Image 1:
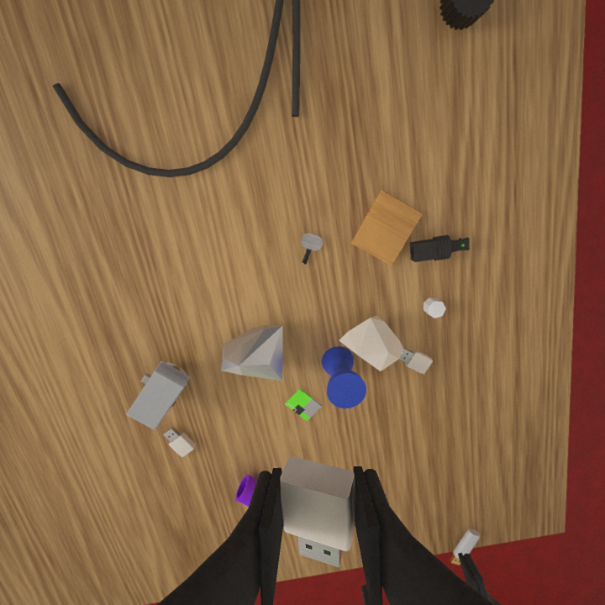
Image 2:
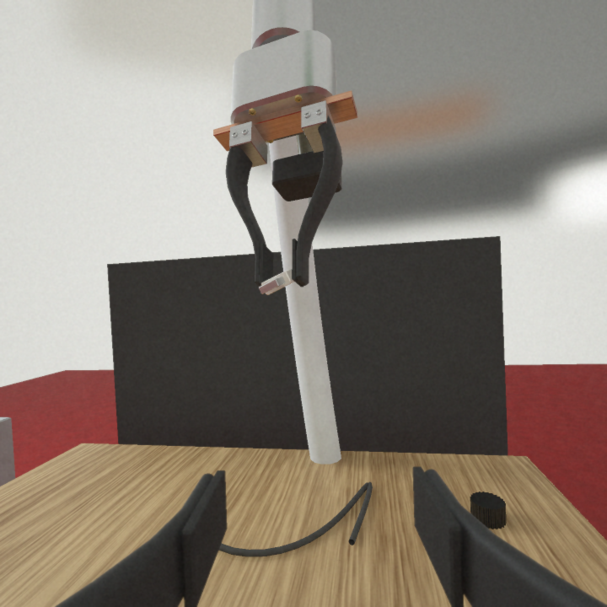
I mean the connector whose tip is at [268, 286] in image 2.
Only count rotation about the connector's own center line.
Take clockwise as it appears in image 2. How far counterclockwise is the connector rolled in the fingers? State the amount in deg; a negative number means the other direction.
18

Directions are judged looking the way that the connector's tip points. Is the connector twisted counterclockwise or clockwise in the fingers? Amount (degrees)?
Clockwise, 18 deg

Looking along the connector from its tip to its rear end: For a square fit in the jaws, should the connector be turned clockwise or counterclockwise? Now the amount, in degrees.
Clockwise, 18 deg

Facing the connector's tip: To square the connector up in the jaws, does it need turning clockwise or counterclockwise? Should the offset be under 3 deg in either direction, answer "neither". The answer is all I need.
Clockwise
